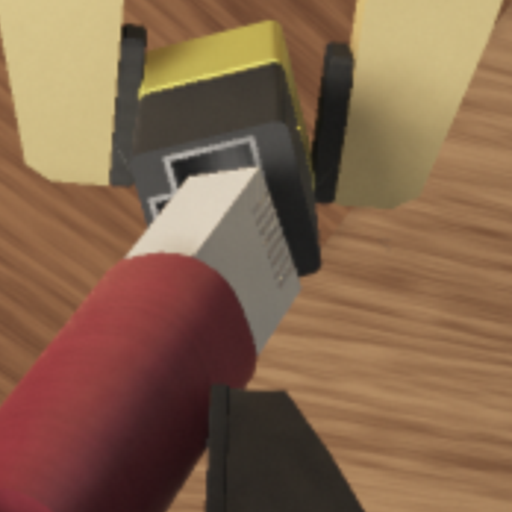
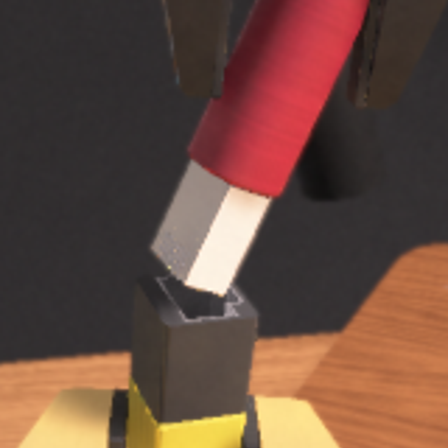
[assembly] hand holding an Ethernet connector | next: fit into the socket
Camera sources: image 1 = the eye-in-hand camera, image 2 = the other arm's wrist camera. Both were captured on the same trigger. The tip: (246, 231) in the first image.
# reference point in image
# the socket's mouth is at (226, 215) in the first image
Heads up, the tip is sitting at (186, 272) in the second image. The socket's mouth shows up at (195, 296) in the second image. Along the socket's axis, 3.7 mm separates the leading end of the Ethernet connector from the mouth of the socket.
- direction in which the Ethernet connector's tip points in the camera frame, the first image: [0.37, -0.55, 0.75]
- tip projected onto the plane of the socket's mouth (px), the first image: (246, 214)
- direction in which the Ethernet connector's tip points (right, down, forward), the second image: [-0.41, 0.87, 0.27]
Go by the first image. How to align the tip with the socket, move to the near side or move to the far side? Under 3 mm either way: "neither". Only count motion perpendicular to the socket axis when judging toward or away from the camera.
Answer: neither
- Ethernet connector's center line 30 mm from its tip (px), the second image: (280, 72)
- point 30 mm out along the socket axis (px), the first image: (225, 372)
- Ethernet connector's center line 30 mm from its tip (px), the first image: (103, 432)
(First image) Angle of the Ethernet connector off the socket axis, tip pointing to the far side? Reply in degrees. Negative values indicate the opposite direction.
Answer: -9
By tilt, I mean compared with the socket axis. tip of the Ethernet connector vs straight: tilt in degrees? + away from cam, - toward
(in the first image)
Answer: -9°
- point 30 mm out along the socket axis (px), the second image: (216, 90)
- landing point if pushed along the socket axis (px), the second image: (184, 296)
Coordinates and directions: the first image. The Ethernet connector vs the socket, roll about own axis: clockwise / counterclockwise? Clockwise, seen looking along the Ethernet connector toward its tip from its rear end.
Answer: counterclockwise
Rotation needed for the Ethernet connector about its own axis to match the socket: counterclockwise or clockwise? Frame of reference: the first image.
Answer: clockwise
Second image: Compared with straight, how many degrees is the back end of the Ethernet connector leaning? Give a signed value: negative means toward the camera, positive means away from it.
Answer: +12°
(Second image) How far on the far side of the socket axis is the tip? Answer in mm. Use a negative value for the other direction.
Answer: -0.3
